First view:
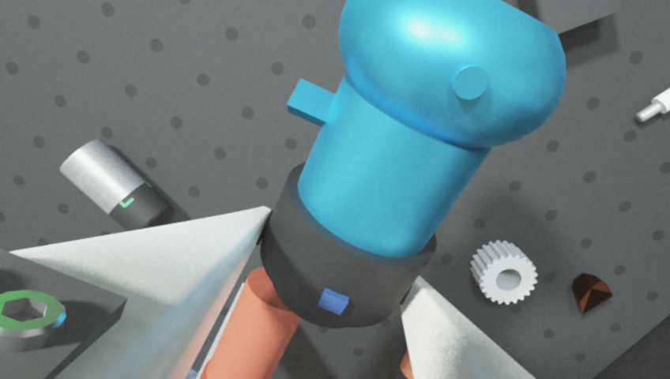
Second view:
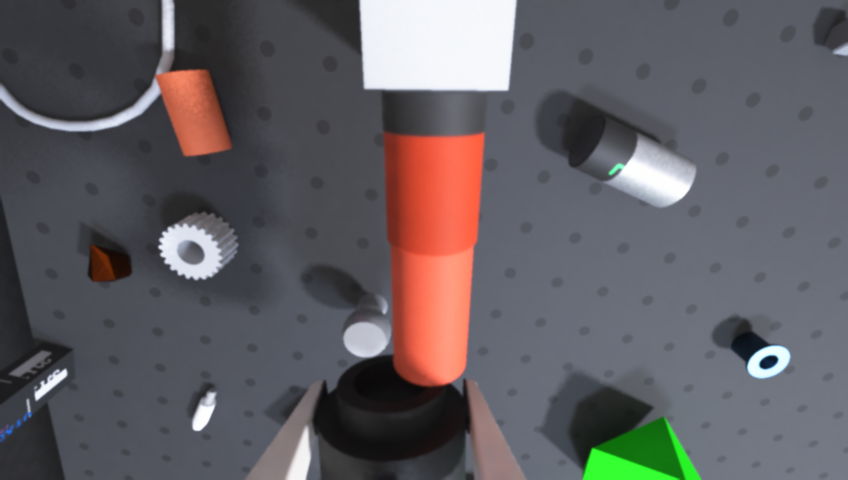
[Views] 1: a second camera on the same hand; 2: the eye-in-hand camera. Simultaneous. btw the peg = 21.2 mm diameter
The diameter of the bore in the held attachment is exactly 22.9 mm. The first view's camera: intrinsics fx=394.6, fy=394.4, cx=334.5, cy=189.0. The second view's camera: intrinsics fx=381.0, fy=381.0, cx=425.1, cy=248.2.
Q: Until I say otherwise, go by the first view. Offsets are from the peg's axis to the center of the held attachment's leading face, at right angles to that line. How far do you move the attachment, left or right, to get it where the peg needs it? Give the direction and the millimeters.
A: 11.2 mm left
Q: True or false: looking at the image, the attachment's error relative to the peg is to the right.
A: True
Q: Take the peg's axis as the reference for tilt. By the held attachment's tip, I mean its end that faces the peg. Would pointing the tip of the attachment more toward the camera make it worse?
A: No
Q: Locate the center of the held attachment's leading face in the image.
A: (320, 284)
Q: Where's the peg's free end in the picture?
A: (279, 287)
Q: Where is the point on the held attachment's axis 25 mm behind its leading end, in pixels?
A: (353, 225)
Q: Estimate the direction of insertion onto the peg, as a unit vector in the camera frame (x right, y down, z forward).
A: [-0.42, 0.86, 0.28]
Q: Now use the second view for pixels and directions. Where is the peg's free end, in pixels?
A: (429, 359)
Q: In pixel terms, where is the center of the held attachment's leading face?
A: (391, 379)
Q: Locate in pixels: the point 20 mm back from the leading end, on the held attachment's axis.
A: (393, 437)
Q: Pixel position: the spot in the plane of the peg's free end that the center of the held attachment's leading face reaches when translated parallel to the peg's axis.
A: (391, 360)
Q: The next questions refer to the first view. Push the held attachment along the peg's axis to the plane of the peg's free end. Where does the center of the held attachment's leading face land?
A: (311, 302)
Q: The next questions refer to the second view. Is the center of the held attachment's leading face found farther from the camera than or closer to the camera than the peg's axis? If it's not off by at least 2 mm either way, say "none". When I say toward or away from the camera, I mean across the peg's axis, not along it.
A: none
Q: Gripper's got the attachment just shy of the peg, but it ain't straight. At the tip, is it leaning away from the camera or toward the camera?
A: Away
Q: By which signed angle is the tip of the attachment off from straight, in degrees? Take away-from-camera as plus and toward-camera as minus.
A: +12°
